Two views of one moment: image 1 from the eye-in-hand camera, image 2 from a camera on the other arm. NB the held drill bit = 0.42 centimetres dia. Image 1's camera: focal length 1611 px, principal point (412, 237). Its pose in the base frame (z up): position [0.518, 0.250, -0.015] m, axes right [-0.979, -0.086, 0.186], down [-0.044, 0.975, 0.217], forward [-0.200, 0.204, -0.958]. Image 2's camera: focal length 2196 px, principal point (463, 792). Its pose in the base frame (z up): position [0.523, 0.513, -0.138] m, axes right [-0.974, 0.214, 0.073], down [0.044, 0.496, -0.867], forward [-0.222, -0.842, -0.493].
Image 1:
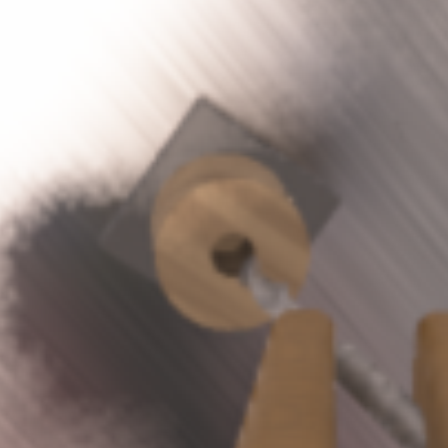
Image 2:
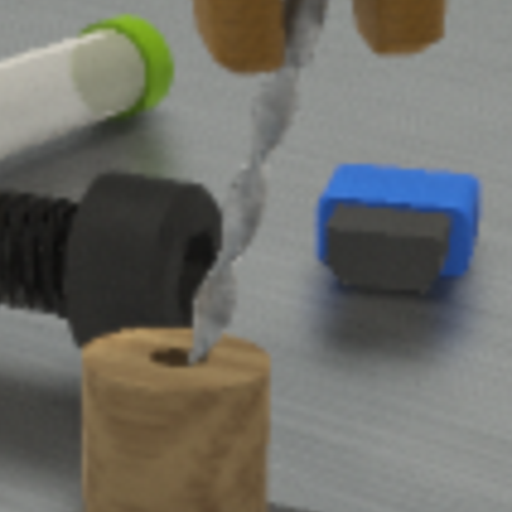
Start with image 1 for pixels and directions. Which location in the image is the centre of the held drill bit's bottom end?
(248, 270)
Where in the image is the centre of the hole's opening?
(233, 255)
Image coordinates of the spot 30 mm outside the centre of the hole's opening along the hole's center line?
(255, 319)
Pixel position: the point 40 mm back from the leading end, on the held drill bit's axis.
(375, 392)
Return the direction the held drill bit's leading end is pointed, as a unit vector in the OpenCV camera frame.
[-0.42, -0.30, 0.86]
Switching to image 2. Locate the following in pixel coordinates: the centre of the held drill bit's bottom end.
(197, 359)
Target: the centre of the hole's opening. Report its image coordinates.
(177, 357)
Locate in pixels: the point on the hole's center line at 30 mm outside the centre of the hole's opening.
(179, 55)
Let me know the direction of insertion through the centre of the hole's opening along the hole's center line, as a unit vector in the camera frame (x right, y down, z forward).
[-0.07, 0.87, 0.49]
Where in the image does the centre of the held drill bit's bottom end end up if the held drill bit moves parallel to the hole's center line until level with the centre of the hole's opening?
(197, 363)
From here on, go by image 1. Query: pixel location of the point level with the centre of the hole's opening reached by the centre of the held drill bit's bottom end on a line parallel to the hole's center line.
(247, 269)
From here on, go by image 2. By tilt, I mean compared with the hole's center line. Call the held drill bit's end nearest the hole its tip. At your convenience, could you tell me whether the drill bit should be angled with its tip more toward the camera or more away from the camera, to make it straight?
Toward
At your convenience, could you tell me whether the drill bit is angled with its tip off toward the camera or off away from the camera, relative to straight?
Away
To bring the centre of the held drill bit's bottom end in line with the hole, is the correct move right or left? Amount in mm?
left, 2 mm
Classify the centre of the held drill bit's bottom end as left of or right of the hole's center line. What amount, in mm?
right, 2 mm
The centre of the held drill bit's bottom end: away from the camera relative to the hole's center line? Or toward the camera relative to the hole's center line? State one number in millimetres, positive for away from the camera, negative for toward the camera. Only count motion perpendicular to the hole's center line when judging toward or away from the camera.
-1
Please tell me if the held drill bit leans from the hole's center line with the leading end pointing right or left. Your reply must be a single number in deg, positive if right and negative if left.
-15
